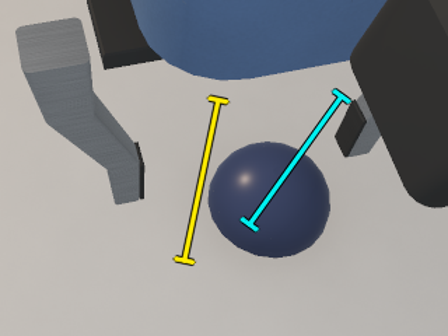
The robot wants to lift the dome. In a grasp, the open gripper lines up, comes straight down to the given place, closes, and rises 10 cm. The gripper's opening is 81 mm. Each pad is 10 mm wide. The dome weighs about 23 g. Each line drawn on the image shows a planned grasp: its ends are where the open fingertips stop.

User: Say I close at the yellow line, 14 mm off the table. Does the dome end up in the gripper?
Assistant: No
